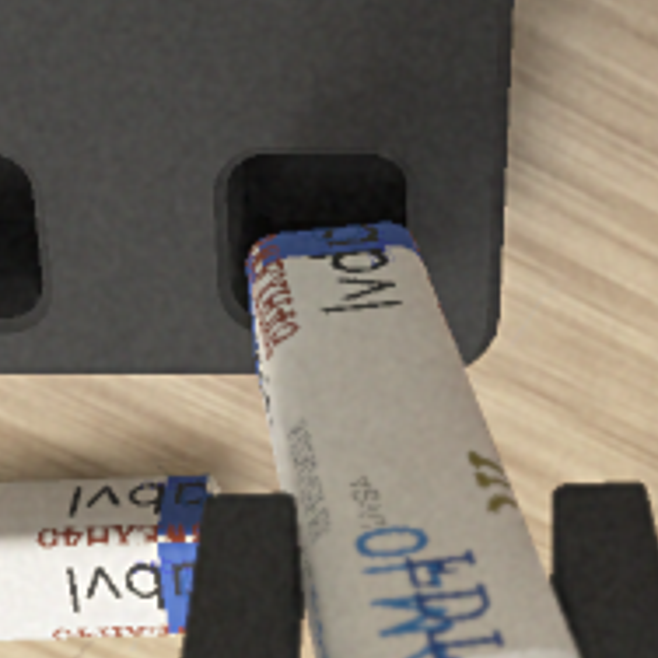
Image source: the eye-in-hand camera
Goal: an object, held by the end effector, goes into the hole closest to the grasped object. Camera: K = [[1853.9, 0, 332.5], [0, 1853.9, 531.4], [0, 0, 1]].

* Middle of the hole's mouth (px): x=317, y=243
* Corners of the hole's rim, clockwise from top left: x=223, y=157, x=409, y=157, x=407, y=324, x=231, y=324
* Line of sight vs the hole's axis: 25°
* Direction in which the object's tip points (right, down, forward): [-0.13, -0.55, 0.82]
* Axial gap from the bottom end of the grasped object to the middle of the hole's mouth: 12.8 mm
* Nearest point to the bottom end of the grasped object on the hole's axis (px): x=313, y=301
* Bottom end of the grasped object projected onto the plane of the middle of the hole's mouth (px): x=336, y=243
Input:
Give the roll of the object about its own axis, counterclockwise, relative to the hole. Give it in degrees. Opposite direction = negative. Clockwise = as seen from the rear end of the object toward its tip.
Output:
2
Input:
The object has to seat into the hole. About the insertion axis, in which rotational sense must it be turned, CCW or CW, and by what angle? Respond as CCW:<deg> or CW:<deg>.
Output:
CW:2
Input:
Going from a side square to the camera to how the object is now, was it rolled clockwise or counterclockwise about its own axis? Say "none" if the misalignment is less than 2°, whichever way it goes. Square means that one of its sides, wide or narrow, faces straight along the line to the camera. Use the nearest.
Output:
Clockwise
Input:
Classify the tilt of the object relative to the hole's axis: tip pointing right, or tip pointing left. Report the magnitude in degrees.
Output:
9° left
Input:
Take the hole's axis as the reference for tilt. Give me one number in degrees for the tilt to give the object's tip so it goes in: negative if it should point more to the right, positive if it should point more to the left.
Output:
-9°
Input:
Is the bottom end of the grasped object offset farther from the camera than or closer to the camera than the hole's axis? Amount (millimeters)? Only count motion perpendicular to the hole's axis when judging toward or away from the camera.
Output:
0.1 mm closer
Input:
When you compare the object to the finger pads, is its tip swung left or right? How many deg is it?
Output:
9° left
